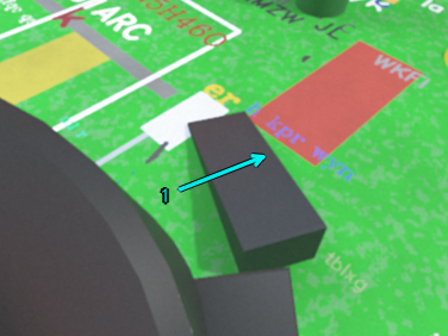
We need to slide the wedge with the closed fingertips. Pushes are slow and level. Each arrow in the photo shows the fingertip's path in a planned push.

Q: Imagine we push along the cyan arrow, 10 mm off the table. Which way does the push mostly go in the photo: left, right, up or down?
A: right

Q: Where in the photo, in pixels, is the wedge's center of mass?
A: (253, 193)

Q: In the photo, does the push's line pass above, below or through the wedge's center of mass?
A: Above it

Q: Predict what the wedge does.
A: It slides, and turns clockwise by about 45° (seen from above).
